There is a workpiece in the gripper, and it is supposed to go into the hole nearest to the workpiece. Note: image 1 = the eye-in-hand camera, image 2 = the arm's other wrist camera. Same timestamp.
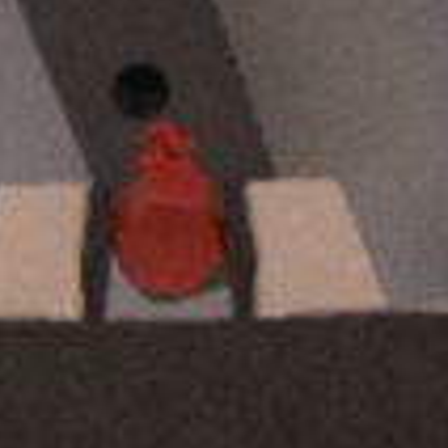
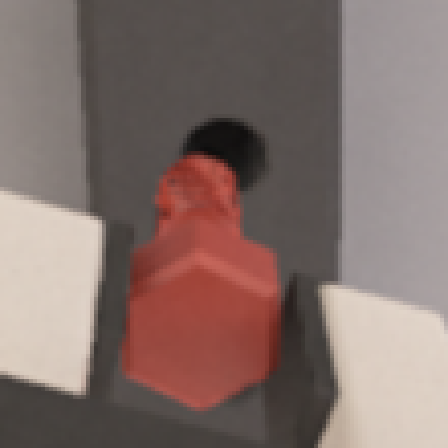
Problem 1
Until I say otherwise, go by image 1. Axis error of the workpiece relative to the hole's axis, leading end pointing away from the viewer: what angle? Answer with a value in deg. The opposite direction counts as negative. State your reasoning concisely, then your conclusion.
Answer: Leading end at (166, 147)
30 mm back along its center line: (168, 243)
If it were straight, that would be at (168, 243)
The difference has a component of 0.0 px away from the viewer
At about 7.68 px/mm, that's 0.0 / 7.68 = 0.0 mm
Its rear end leans asin(0.0 / 30) = 0° that way
Answer: 0
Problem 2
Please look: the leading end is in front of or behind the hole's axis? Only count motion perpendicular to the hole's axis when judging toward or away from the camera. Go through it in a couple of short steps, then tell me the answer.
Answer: Image 1: leading end at (166, 147), hole at (141, 92)
Image 2: leading end at (197, 192), hole at (223, 160)
Let g be the gap along the axis, d the offset away from image 1's camera, and s the offset to the right in image 1
s ≈ 3.9 mm
In image 1 it looks 7.6 mm out along the axis: 0.32 g + 0.95 d - 0.04 s = 7.6
In image 2 it looks 2.9 mm out along the axis: 0.35 g - 0.86 d - 0.38 s = 2.9
Solving: g = 17.8 mm, d = 2.2 mm
Answer: behind
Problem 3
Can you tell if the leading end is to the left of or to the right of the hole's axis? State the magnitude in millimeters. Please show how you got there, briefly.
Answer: Leading end at (166, 147), hole at (141, 92)
Gap along the axis ≈ 18.0 mm
Pushed straight in, it lands at (165, 105)
Its miss has a component of 24.5 px to the right
Scale that way ≈ 6.24 px/mm
Offset = 24.5 / 6.24 = 3.9 mm
Answer: right, 3.9 mm
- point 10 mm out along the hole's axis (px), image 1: (140, 113)
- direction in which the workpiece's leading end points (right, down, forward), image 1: [0.03, -0.29, 0.96]
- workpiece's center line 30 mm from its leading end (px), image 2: (200, 330)
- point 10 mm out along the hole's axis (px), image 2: (225, 193)
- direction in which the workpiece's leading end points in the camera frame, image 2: [0.03, -0.29, 0.96]
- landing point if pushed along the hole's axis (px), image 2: (196, 132)
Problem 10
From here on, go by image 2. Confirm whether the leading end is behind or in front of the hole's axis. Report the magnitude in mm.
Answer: in front, 3.4 mm
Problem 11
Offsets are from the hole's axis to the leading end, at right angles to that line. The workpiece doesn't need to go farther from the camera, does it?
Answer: Yes, it does.
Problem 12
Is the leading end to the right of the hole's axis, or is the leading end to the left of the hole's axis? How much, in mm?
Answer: left, 2.8 mm
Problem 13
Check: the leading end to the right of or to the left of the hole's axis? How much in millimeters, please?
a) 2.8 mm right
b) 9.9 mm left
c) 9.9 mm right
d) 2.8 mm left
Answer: d
